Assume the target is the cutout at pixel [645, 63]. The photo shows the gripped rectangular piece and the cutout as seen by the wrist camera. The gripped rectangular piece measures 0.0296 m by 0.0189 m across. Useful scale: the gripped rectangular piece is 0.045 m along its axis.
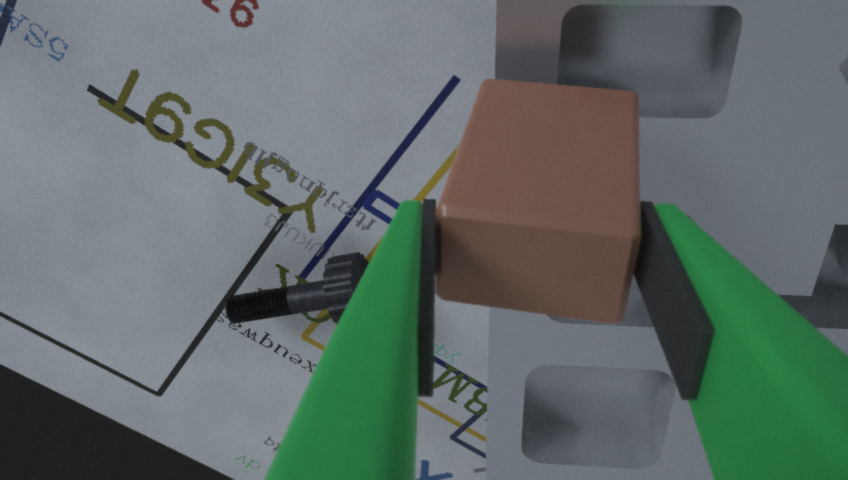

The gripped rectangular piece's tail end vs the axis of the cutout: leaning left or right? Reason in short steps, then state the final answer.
Leading end at (554, 126)
30 mm back along its center line: (540, 214)
If it were straight, that would be at (561, 206)
The difference has a component of 22.5 px left
At about 6.17 px/mm, that's 22.5 / 6.17 = 3.6 mm
Its tail end leans asin(3.6 / 30) = 7° that way, so its leading end points right
=> left
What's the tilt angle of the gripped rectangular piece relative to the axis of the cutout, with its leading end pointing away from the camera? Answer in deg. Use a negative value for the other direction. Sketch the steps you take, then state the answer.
Leading end at (554, 126)
30 mm back along its center line: (540, 214)
If it were straight, that would be at (561, 206)
The difference has a component of 3.5 px away from the camera
At about 5.22 px/mm, that's 3.5 / 5.22 = 0.7 mm
Its tail end leans asin(0.7 / 30) = 1° that way, so its leading end points toward the camera
=> -1
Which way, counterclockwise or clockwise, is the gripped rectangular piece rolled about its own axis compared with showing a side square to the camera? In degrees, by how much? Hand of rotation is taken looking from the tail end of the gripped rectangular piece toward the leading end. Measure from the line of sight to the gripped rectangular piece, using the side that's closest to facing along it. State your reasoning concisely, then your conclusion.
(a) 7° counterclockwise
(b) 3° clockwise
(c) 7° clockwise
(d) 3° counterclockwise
Across its leading end, its midline runs from (485, 119) to (626, 133)
Square to the camera, that would run from (486, 116) to (625, 136)
So it's rolled about 3° counterclockwise
=> d
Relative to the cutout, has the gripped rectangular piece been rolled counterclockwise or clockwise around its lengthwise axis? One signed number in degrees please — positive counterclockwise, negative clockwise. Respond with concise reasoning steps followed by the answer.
Across its leading end, its midline runs from (485, 119) to (626, 133)
Matched to the cutout, that would run from (485, 121) to (626, 131)
So it's rolled about 2° clockwise
=> -2
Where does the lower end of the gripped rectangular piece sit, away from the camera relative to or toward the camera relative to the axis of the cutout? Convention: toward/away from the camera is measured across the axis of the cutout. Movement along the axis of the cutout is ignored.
away
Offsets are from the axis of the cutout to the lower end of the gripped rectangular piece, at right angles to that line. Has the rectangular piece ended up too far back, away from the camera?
Yes
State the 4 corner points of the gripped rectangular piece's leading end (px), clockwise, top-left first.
(487, 81), (632, 94), (619, 169), (484, 155)
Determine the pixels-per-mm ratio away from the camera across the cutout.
4.8
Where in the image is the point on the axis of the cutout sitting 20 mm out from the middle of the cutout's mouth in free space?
(660, 105)
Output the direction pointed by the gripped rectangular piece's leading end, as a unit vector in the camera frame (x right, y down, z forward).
[0.20, -0.60, 0.77]
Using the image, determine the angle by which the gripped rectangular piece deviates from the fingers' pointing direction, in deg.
13°
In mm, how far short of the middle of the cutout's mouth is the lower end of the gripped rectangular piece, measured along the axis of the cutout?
9.8 mm
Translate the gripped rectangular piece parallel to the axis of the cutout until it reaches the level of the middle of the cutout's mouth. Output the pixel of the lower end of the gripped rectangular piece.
(553, 105)
